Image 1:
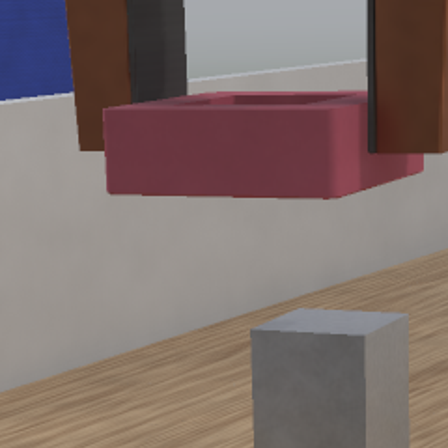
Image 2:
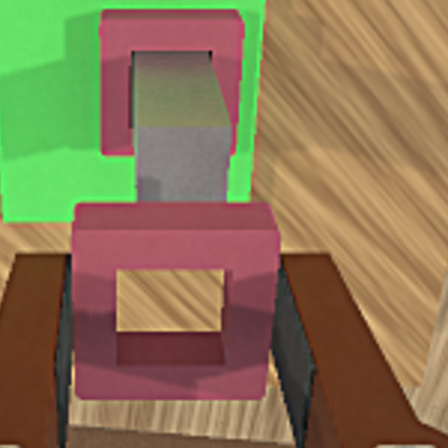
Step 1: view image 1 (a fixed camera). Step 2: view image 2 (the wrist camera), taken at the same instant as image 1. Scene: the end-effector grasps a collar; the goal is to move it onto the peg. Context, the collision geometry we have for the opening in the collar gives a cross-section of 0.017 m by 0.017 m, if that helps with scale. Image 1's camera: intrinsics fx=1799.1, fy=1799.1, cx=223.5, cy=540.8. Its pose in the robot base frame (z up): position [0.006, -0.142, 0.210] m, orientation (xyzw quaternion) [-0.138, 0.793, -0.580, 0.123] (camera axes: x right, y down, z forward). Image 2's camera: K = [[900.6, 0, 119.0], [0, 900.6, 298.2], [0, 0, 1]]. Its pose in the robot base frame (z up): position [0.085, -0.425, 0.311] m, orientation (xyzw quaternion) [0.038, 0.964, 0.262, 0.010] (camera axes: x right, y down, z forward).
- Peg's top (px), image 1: (330, 321)
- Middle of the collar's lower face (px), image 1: (269, 182)
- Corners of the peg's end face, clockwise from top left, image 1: (250, 329), (299, 308), (408, 313), (364, 335)
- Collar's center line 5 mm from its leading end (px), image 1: (268, 141)
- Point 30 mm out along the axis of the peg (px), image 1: (326, 86)
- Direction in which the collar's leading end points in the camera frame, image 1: [0.03, 0.95, 0.30]
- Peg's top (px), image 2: (182, 170)
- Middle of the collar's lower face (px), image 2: (169, 286)
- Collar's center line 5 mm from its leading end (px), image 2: (171, 302)
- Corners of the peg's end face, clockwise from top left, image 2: (137, 126), (232, 126), (226, 212), (136, 212)
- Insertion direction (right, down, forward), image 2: [0.00, -0.51, 0.86]
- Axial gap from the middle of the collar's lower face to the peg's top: 19.2 mm
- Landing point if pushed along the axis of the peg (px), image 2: (164, 233)
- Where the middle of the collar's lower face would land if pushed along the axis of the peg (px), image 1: (273, 337)

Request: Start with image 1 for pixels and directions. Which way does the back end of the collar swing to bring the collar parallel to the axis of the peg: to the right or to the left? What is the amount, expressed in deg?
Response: 0°

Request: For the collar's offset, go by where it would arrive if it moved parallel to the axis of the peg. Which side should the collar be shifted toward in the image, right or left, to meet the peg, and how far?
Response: Right, 7.4 mm

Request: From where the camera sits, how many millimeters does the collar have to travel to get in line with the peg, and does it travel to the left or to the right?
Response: 7.4 mm, to the right

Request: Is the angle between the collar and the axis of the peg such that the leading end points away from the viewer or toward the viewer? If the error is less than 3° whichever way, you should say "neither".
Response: neither

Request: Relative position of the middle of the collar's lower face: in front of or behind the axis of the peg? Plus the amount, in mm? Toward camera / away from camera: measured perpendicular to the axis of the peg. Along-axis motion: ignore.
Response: In front, 9.9 mm

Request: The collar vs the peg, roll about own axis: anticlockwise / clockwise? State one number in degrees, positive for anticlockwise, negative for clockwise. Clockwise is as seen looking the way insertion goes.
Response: 0
